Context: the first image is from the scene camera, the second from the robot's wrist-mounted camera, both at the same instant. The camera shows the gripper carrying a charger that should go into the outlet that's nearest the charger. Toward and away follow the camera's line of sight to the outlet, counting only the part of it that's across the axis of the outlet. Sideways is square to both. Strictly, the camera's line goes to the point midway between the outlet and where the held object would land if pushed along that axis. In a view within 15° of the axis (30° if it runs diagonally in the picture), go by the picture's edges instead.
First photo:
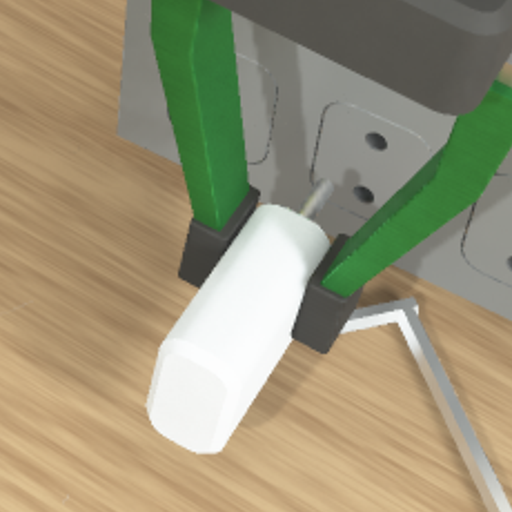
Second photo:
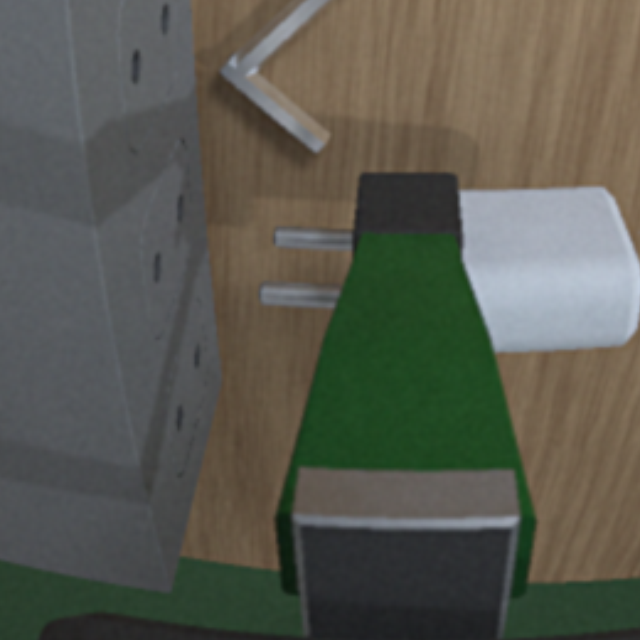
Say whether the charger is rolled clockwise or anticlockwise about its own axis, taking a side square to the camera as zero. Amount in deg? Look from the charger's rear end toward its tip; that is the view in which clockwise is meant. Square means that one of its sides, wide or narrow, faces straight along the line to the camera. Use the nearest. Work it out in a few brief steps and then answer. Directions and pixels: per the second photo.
Across its tip, its midline runs from (267, 254) to (268, 272)
Square to the camera, that would run from (268, 252) to (267, 274)
So it's rolled about 35° anticlockwise
Answer: Anticlockwise, 35°
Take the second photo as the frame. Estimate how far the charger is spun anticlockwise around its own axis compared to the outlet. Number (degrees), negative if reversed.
-4
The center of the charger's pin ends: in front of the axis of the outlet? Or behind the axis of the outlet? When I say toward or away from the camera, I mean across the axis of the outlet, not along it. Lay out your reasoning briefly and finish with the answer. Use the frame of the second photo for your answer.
The second photo: tip at (267, 263), outlet at (169, 237)
The first photo: tip at (318, 209), outlet at (369, 168)
Let g be the gap along the axis, d the offset away from the second photo's camera, and s the offset downward in the second photo
s ≈ 3.3 mm
In the second photo it looks 18.0 mm out along the axis: 0.97 g + 0.23 d = 18.0
In the first photo it looks 14.6 mm out along the axis: 0.76 g + 0.6 d - 0.27 s = 14.6
Solving: g = 17.8 mm, d = 3.3 mm
Answer: Behind
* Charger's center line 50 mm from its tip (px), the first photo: (218, 358)
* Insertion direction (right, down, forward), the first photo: [0.49, -0.64, 0.60]
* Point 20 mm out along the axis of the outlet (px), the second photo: (279, 246)
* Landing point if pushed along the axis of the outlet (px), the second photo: (172, 254)
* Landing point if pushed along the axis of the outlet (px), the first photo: (350, 162)
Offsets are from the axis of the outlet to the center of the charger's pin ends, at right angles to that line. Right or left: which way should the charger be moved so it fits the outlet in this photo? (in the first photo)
right
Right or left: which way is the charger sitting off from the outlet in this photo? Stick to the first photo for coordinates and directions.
left
